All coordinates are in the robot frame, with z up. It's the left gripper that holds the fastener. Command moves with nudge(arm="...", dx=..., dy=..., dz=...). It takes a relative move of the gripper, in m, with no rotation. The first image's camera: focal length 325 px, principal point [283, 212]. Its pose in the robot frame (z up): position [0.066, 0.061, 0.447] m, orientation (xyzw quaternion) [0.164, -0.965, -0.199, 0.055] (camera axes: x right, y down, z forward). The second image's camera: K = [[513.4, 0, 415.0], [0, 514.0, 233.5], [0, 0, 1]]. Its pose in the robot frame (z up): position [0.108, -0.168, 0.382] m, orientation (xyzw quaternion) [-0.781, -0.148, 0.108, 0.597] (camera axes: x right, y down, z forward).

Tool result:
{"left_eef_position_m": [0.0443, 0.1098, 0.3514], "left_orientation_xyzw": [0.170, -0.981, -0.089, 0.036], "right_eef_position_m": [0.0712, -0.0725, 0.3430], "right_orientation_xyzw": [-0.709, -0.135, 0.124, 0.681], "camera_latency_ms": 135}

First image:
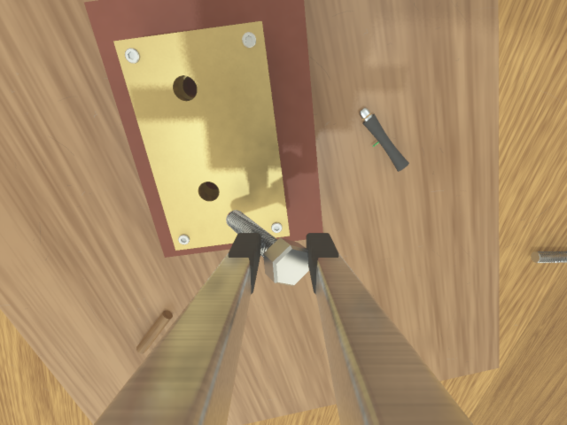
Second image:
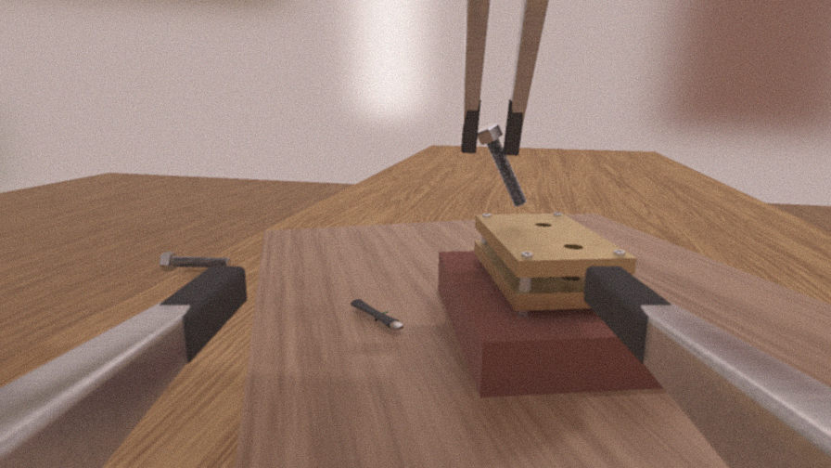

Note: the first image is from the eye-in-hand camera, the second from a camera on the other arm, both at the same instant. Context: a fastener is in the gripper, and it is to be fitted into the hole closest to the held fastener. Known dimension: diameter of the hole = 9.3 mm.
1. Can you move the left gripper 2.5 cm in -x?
nudge(arm="left", dx=-0.0250, dy=0.0000, dz=0.0000)
